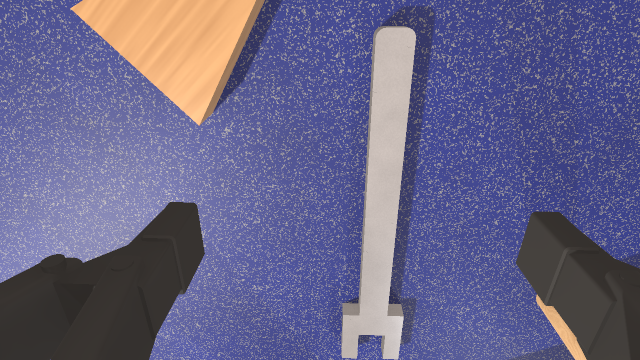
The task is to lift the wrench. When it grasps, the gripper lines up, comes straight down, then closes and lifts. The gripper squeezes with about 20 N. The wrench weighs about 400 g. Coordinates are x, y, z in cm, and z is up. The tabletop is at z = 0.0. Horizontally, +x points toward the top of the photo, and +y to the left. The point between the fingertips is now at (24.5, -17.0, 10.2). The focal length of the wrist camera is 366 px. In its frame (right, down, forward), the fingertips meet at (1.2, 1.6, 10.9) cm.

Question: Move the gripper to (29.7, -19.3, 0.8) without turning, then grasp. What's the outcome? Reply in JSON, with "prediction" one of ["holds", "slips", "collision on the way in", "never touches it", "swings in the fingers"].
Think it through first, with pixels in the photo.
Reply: Open fingertips: (300, 22) and (506, 25)
Their height above the table: 0.8 cm
Way in: clear.
The fingers overlap it by 0.3 cm from their tips.
Width at the pads: 1.8 cm
Once gripped, the pads press on it head-on.
Weight: about 400 g
Center of mass: (378, 239), 11.9 cm horizontally from the middle of where it's gripped
That's more twist than the pads can resist.
Answer: {"prediction": "swings in the fingers"}
